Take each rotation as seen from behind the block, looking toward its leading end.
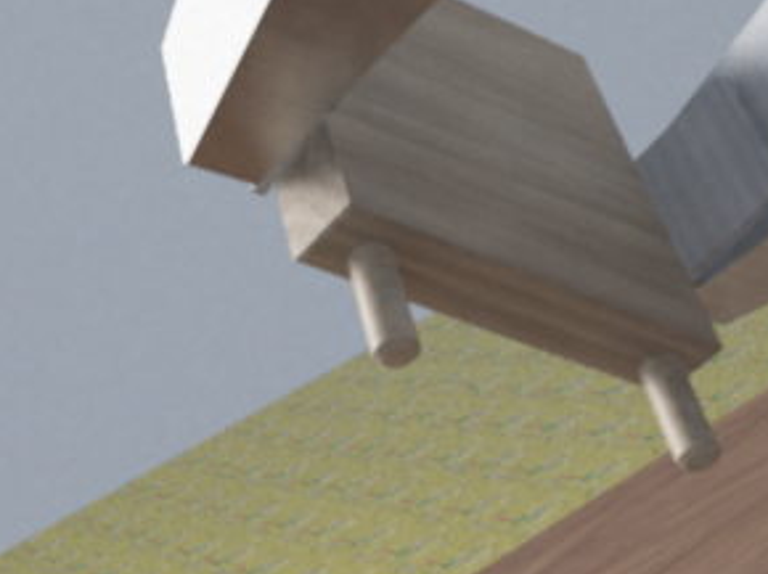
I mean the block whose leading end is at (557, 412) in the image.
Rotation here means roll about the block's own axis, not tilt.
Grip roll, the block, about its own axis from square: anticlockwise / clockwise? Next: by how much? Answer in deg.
anticlockwise, 5°
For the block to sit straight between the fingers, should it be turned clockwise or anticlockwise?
clockwise
